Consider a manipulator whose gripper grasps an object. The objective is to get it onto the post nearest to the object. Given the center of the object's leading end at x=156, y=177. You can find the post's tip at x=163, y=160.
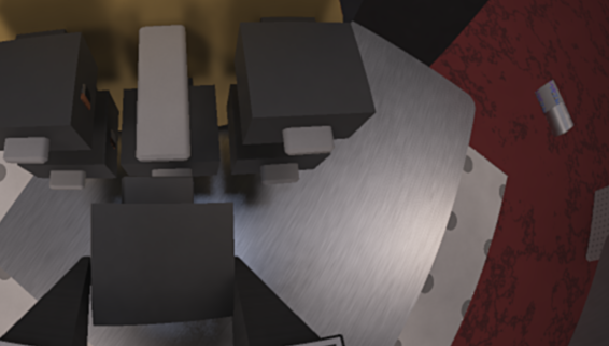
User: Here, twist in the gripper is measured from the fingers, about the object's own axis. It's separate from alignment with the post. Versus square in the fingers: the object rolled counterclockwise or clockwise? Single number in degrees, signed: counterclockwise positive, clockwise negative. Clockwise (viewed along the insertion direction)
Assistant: -12
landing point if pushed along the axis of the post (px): x=156, y=161

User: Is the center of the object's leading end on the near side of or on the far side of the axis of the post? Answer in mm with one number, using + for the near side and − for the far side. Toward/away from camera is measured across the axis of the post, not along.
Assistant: -1.6
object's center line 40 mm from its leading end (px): x=158, y=300

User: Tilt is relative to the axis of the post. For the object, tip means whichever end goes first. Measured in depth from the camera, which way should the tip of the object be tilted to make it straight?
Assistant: Away from the camera

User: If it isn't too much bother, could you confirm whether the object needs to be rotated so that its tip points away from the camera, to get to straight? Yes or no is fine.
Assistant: Yes

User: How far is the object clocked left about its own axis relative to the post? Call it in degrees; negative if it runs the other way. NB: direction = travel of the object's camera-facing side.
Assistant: -17

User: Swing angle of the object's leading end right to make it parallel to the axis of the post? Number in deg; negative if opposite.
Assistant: 0
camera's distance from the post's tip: 11.6 cm

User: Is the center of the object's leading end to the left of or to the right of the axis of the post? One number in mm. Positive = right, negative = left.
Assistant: -2.1

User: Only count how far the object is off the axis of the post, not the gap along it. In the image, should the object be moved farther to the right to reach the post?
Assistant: Yes

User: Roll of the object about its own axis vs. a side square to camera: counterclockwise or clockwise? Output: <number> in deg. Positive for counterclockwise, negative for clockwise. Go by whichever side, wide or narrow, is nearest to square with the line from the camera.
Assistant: -11
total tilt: 8 degrees
